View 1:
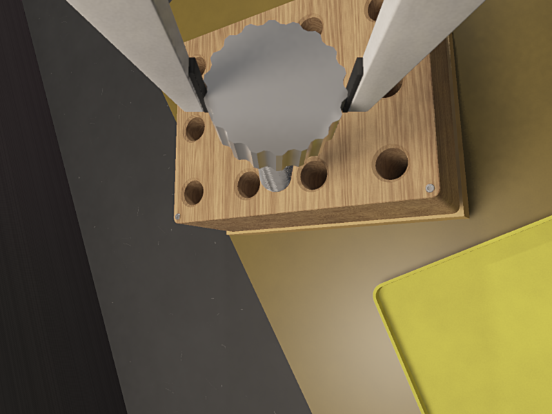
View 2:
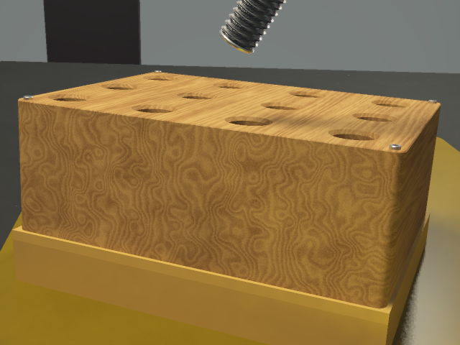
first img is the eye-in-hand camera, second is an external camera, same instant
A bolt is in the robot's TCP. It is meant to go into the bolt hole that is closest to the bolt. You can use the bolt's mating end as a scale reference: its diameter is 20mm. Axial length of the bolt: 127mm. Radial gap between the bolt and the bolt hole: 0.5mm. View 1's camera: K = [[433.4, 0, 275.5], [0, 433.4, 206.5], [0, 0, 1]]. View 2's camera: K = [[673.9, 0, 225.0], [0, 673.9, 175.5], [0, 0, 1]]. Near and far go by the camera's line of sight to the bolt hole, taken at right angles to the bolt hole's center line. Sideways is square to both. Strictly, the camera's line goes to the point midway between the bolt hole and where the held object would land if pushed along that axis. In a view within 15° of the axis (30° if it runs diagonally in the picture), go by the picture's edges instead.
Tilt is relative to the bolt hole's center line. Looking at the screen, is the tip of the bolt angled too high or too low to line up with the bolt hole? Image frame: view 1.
Too low
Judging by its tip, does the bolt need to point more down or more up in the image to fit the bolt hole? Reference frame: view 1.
up
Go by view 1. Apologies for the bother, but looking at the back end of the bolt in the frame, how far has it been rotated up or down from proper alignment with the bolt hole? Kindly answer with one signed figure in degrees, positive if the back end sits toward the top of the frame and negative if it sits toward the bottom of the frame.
+14°
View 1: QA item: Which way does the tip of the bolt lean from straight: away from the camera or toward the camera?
The tip leans 28° away from the camera.
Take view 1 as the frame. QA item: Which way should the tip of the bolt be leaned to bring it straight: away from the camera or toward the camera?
The tip should be leaned 28° toward the camera.
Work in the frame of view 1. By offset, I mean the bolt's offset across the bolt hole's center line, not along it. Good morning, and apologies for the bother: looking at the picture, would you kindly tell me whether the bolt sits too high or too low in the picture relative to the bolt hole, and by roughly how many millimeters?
Too low, by 10.8 mm
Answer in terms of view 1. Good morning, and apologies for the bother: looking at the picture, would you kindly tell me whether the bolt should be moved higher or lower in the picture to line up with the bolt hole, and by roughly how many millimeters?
Higher, by 10.8 mm
